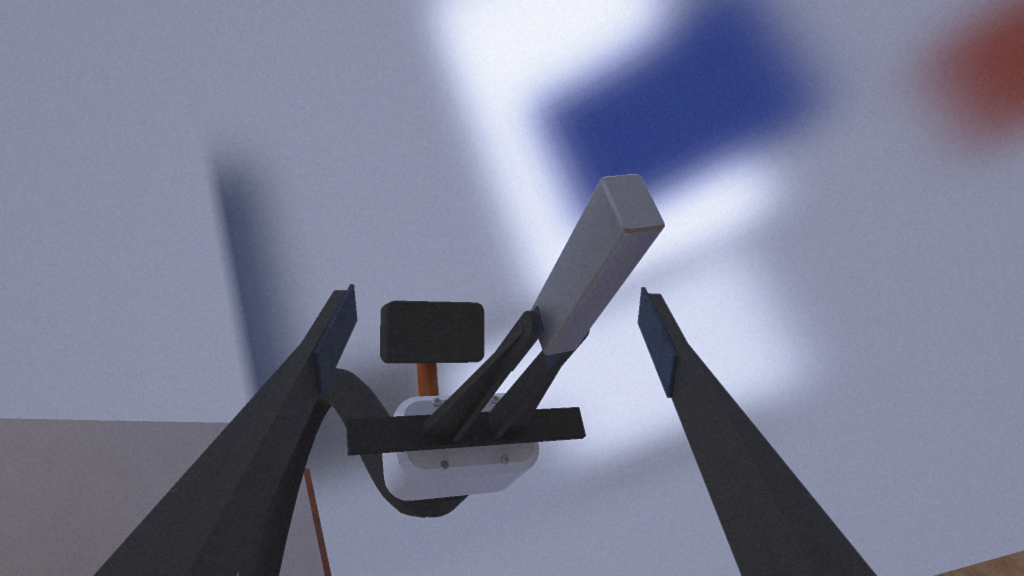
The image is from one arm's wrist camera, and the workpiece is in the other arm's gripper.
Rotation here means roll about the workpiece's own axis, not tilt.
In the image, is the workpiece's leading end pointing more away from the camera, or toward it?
Toward

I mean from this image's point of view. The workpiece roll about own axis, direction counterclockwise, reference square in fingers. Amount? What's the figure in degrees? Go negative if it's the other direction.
7.6

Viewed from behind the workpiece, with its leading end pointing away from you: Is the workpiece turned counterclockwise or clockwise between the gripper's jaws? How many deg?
Clockwise, 7.6 deg
